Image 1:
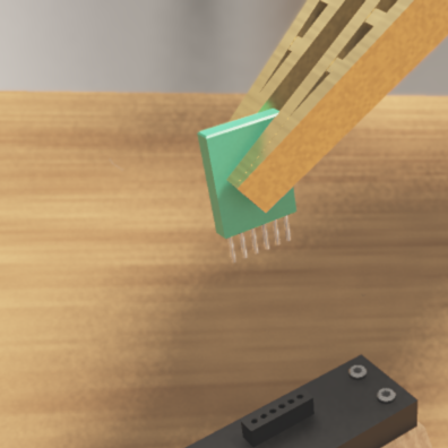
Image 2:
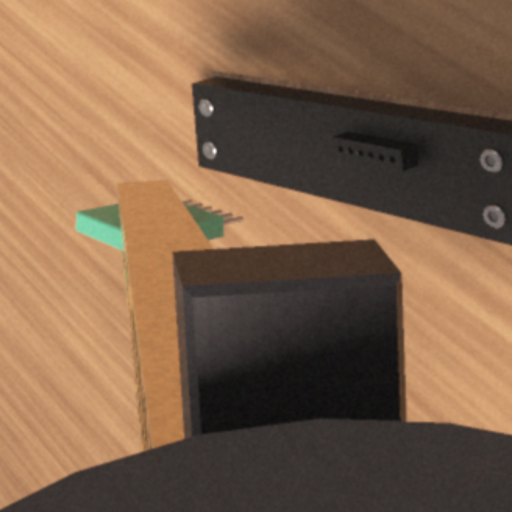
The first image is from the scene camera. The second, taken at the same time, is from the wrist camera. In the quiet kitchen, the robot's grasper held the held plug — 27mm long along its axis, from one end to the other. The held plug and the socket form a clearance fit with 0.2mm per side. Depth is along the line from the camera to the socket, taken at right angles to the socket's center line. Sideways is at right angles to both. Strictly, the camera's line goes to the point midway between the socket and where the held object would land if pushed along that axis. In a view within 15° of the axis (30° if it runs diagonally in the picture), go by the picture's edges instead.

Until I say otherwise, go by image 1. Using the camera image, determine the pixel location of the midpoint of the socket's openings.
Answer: (277, 408)

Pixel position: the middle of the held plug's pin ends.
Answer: (261, 250)

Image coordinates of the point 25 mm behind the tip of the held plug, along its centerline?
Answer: (242, 130)

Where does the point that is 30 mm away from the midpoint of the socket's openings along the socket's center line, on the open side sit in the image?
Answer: (267, 304)

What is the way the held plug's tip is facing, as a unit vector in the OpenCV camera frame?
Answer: [0.08, 0.82, 0.56]

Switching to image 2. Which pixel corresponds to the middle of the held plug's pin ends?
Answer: (215, 210)

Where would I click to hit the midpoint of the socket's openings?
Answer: (365, 154)

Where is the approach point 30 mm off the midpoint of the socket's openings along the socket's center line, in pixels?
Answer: (266, 191)

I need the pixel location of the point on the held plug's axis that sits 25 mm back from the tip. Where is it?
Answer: (111, 232)

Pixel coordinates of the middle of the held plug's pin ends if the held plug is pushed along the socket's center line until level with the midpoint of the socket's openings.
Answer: (365, 154)

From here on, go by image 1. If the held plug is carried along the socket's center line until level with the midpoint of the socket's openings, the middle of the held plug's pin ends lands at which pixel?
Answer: (277, 408)

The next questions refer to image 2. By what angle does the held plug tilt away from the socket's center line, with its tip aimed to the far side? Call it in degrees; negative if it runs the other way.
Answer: 3

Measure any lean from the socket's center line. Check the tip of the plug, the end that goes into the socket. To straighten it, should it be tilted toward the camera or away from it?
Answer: Toward the camera

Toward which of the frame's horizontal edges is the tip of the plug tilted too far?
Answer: Toward the bottom edge

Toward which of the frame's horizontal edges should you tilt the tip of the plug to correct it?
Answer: Toward the top edge

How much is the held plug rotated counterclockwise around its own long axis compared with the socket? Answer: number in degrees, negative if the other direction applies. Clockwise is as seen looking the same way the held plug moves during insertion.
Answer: -2

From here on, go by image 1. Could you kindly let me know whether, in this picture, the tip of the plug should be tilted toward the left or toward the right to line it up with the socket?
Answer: The tip should be tilted toward the left.

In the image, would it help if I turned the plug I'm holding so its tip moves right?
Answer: No
